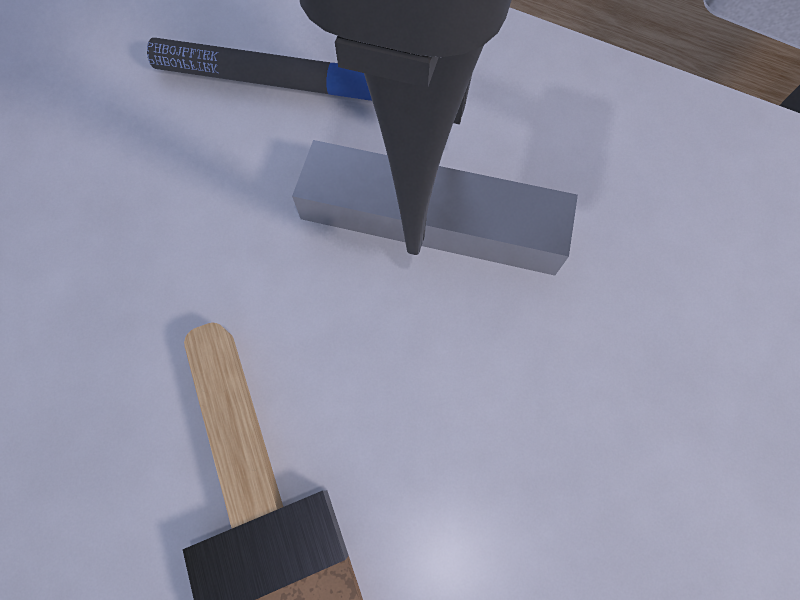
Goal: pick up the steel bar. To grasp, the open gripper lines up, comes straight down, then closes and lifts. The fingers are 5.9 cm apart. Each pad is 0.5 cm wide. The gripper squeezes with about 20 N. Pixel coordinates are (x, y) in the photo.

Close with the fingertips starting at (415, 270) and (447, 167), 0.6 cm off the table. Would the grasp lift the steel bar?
Yes
